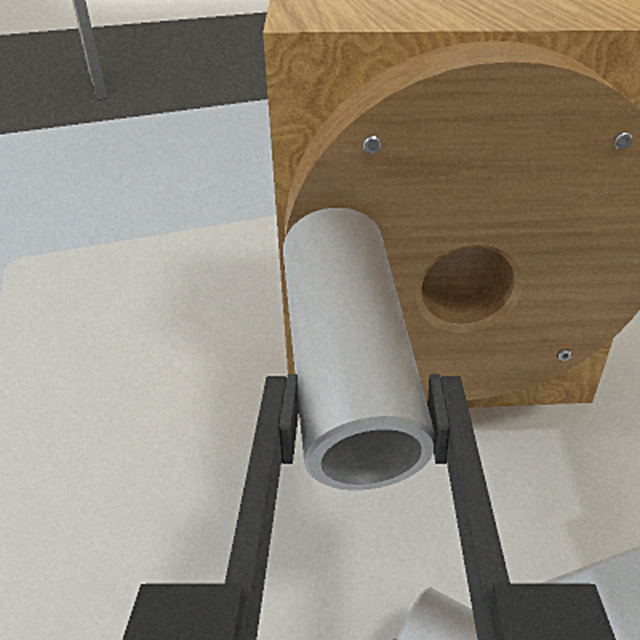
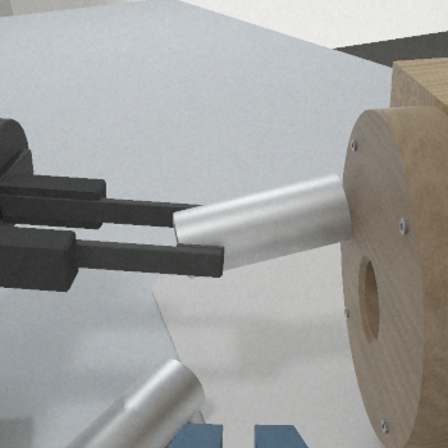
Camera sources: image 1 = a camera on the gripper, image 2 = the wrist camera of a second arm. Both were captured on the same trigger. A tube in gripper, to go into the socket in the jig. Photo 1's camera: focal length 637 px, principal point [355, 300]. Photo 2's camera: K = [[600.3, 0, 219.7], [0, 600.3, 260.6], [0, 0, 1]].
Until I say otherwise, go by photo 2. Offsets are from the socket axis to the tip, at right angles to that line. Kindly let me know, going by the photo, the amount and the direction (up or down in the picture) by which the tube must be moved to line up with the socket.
Down, 36.0 mm

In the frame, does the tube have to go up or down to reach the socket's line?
It has to go down in the frame.

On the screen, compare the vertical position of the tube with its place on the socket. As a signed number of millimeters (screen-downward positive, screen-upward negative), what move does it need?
+36.0 mm

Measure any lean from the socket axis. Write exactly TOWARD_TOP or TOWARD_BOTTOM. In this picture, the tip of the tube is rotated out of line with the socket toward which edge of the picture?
TOWARD_TOP

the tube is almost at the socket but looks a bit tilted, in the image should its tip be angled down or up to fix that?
its tip should be angled down.

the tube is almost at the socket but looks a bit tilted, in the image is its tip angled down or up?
its tip is angled up.

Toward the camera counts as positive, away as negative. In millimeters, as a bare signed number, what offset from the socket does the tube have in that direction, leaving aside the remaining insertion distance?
-26.5

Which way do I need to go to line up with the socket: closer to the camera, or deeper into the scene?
Closer to the camera.

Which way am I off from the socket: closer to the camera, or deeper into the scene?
Deeper into the scene.
